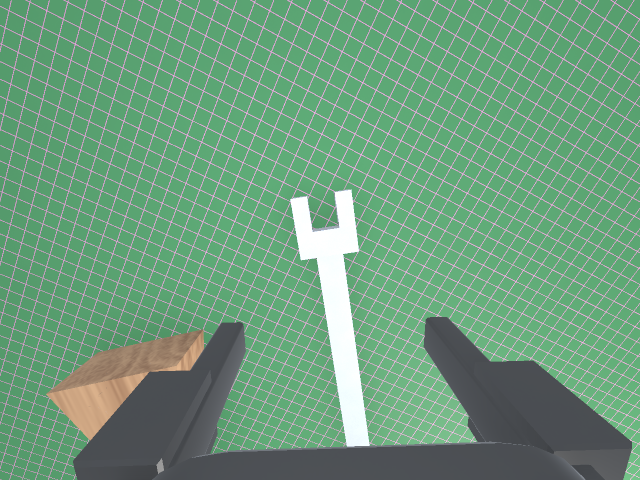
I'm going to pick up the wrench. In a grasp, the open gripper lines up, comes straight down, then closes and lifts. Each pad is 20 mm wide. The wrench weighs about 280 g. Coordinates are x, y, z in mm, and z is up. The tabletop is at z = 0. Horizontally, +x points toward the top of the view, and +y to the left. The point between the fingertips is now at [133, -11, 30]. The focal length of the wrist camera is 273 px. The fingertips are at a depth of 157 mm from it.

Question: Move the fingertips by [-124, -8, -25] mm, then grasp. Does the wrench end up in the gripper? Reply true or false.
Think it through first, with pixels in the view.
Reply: Open fingertips: [273, 465] and [407, 461]
Their height above the table: 5 mm
Way in: clear.
The fingers overlap it by 5 mm from their tips.
They only catch its edge, so the first finger pushes it aside.
Answer: false

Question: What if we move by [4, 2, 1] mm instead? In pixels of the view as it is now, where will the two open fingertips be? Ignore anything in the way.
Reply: [241, 331] and [421, 326]
